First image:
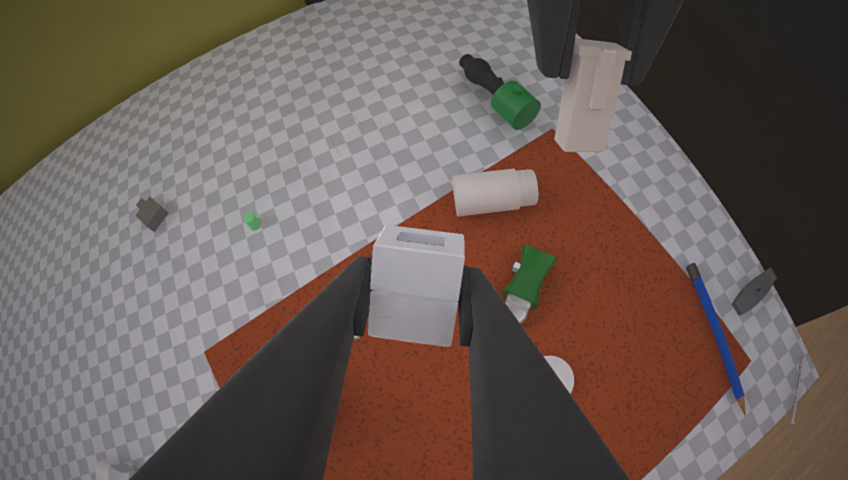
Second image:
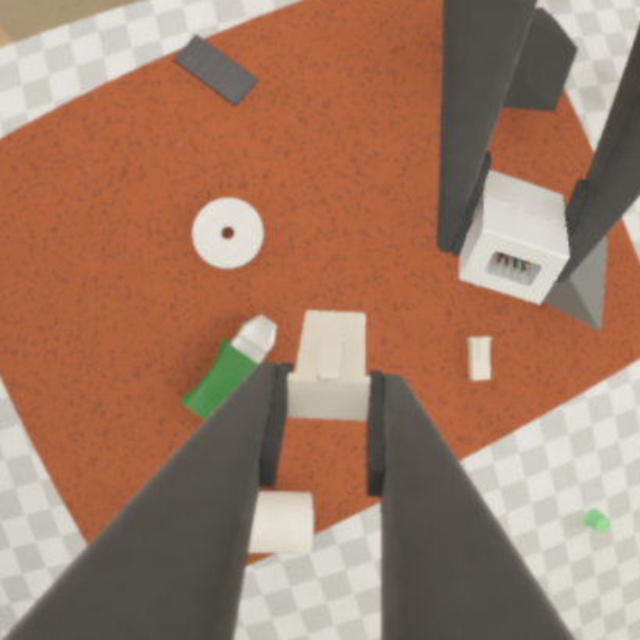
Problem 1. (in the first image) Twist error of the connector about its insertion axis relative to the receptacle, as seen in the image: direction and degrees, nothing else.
counterclockwise 13°
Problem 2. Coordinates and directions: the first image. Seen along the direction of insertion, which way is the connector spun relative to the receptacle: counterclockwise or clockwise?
It's spun counterclockwise.
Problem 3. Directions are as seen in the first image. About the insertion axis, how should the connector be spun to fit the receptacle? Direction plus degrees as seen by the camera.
CW 13°
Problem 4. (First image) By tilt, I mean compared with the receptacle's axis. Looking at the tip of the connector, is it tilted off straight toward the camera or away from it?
Away
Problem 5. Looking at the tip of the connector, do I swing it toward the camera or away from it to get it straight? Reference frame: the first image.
Toward
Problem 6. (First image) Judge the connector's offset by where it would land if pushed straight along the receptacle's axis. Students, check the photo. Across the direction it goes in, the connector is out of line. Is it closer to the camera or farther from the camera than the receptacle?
Farther
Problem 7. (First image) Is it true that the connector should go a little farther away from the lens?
No
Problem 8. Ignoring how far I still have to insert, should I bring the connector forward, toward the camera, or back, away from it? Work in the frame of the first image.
I should bring it forward.
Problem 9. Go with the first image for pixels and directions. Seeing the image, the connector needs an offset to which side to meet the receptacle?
The left
